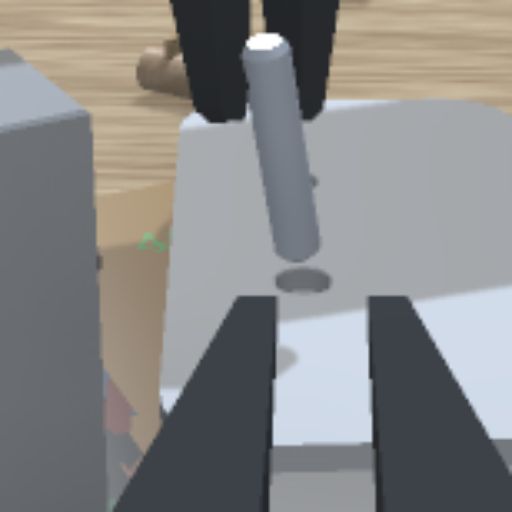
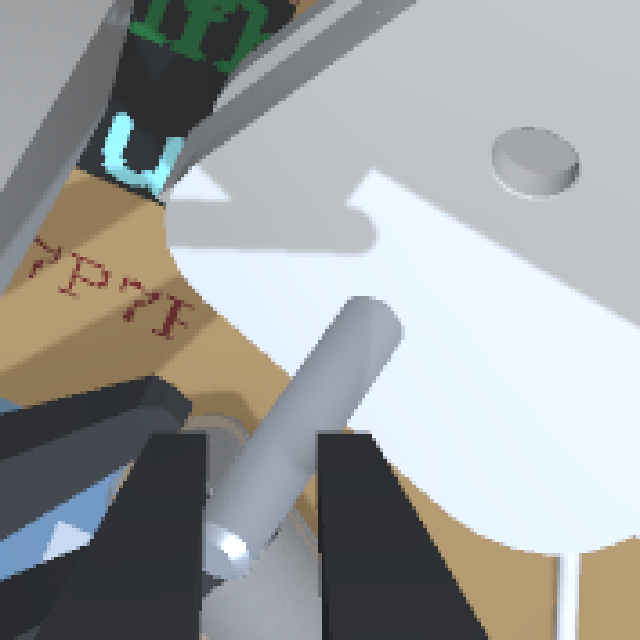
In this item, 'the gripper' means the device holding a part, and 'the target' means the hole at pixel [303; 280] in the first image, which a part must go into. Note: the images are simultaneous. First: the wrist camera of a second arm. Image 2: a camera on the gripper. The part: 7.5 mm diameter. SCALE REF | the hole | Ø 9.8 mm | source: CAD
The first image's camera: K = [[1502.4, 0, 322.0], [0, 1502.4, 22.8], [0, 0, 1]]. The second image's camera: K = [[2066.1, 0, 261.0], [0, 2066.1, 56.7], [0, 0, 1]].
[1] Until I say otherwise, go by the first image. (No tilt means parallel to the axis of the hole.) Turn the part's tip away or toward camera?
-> toward

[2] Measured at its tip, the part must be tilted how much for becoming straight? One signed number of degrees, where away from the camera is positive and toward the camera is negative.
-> -9°

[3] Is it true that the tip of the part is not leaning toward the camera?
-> Yes

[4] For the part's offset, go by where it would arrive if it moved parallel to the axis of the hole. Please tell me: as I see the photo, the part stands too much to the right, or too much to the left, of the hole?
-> Too much to the left

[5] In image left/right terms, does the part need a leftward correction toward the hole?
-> No

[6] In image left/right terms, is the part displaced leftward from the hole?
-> Yes

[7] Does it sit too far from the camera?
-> No.

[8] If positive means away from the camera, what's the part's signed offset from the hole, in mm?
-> -19 mm

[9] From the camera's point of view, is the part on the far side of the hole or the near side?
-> The near side

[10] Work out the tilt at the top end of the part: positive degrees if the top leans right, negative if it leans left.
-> -8°
